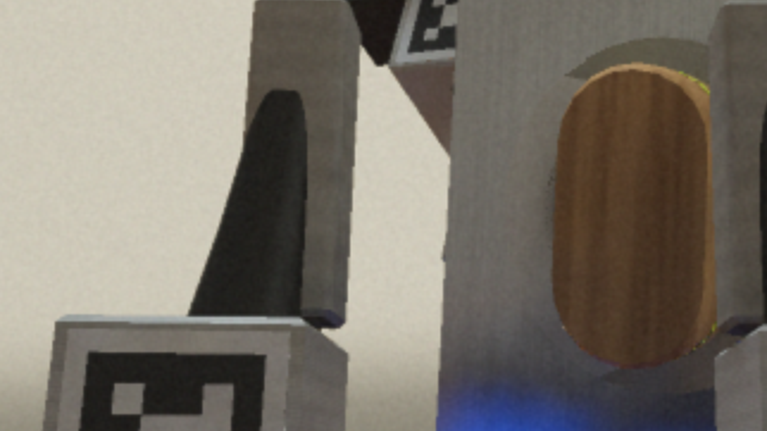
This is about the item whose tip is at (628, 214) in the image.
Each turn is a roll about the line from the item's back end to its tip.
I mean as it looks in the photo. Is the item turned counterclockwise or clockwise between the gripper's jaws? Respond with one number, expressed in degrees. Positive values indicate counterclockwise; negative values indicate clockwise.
-6
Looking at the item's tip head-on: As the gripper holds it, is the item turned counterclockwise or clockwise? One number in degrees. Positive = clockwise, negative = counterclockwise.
6
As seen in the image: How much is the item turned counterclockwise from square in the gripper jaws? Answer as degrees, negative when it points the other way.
-6
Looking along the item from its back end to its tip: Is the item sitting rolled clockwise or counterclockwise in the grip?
counterclockwise
